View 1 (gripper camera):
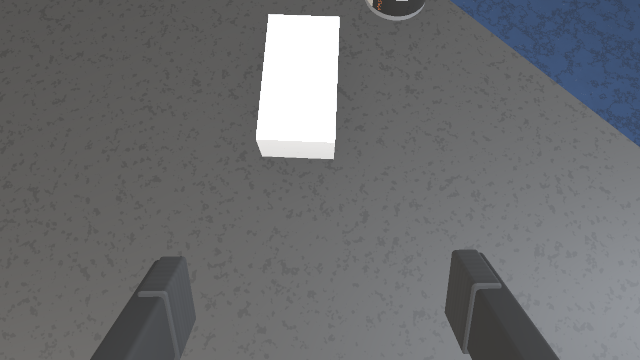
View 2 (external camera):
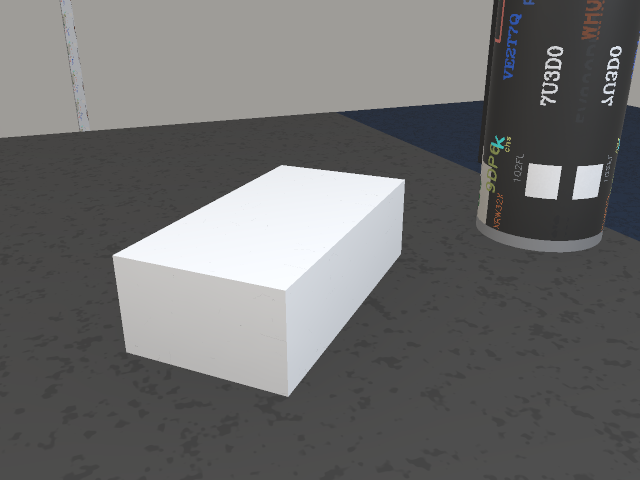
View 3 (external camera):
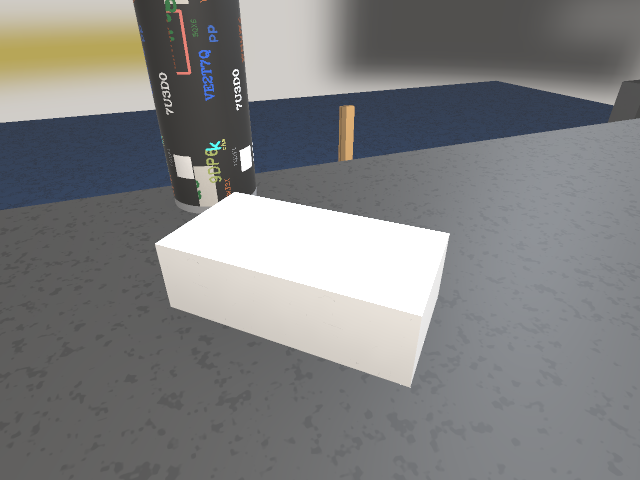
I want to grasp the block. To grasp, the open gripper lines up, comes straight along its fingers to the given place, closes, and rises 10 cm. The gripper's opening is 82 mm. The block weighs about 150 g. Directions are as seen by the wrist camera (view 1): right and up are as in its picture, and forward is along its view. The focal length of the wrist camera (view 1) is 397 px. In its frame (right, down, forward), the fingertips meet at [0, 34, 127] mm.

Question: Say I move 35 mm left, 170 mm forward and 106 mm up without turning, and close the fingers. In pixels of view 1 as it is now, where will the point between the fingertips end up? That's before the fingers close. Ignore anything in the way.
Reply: [272, 83]

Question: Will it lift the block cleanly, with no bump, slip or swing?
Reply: No
